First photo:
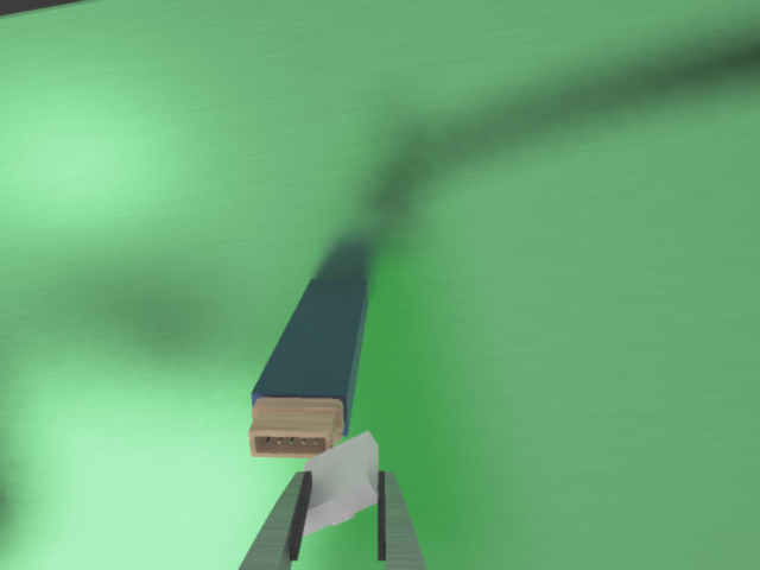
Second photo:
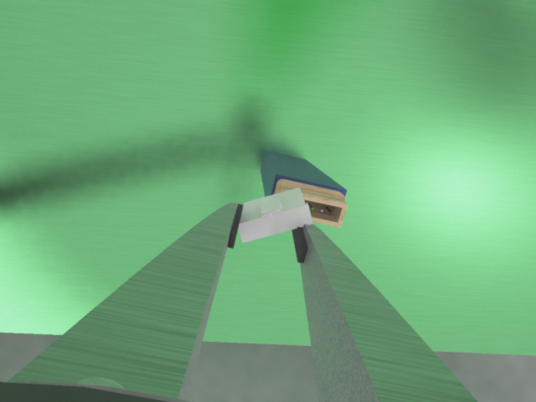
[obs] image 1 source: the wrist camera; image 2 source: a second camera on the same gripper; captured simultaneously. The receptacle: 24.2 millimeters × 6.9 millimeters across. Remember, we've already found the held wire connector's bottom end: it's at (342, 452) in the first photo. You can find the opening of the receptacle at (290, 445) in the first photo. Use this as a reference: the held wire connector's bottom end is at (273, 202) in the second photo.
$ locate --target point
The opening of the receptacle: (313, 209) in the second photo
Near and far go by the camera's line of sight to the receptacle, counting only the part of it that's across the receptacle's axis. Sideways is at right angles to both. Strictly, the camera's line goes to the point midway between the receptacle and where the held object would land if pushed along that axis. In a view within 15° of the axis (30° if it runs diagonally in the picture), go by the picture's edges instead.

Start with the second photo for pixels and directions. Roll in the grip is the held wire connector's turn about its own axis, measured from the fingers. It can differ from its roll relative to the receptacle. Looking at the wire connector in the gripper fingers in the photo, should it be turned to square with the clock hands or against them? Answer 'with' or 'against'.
with

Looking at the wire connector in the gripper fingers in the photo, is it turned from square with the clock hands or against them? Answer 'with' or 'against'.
against

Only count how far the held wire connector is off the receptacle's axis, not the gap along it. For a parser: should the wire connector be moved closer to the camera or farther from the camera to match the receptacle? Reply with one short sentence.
It should be moved farther from the camera.

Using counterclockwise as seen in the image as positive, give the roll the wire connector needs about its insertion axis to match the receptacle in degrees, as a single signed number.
-29

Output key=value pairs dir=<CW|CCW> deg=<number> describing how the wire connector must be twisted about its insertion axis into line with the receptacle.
dir=CW deg=29

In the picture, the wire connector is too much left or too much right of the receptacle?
Too much left

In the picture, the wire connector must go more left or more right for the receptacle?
More right

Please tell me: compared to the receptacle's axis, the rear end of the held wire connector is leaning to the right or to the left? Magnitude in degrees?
left, 4°

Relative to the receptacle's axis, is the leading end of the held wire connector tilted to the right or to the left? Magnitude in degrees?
right, 4°
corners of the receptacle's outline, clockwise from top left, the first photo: (254, 436), (325, 437), (326, 454), (255, 453)
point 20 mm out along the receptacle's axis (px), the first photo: (276, 489)
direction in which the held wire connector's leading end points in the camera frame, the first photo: [0.00, -0.28, 0.96]
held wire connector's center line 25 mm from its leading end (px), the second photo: (274, 223)
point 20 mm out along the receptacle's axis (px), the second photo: (323, 223)
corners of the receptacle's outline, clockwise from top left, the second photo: (288, 196), (342, 207), (337, 222), (284, 211)
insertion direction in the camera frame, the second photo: [-0.05, -0.24, 0.97]
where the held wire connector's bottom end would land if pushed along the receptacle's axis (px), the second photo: (273, 200)
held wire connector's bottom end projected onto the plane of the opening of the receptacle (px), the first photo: (343, 447)

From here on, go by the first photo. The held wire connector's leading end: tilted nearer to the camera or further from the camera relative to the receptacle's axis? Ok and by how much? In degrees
further, 4°

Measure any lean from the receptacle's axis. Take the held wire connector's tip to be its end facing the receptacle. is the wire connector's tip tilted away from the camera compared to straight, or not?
yes

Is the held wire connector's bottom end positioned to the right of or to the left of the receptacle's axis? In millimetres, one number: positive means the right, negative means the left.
+17
